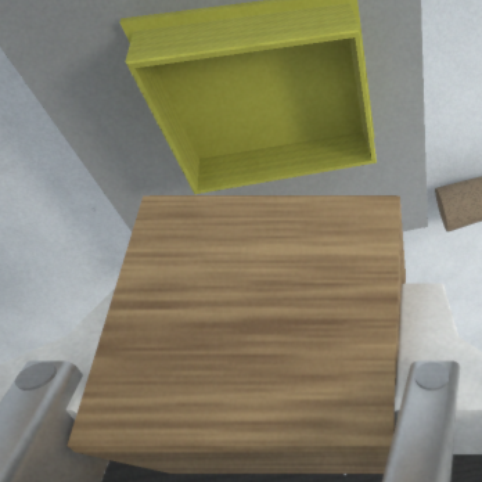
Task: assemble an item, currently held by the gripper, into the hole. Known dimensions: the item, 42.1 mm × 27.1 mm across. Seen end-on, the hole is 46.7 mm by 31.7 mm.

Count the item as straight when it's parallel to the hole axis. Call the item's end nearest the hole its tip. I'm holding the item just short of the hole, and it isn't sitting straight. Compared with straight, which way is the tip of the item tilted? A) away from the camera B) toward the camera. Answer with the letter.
B
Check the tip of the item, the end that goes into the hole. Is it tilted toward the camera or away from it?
Toward the camera
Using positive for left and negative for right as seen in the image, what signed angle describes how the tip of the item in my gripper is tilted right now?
-12°
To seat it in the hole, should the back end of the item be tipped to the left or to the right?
right
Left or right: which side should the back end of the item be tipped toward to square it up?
Right
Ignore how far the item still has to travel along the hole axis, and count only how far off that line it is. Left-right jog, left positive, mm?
2.2 mm
